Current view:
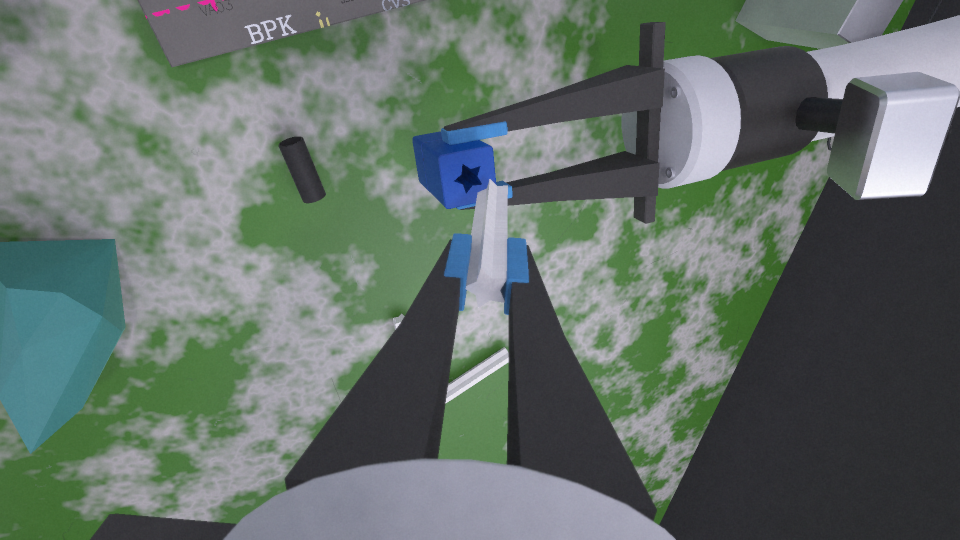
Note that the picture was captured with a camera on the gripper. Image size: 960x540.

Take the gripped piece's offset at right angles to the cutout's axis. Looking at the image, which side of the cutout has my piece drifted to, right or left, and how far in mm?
Right, 4.6 mm
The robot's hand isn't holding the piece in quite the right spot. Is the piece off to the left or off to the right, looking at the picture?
It's off to the right.
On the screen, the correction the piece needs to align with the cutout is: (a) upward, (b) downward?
(a) upward
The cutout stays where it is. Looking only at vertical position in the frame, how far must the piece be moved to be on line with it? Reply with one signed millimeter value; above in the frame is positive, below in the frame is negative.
+2.8 mm
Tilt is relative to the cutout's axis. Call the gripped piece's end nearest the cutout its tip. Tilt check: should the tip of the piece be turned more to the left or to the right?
left
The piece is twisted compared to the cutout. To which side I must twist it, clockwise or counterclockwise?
Counterclockwise
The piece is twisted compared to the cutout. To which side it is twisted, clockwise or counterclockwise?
Clockwise
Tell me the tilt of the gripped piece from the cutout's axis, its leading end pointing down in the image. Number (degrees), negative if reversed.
-3
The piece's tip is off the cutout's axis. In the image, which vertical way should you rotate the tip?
Down
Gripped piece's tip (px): (493, 193)
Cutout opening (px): (469, 177)
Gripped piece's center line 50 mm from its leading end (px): (489, 254)
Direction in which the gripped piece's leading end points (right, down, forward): [0.05, -0.47, 0.88]
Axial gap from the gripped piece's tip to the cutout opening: 1.38 cm
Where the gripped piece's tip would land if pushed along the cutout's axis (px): (480, 184)
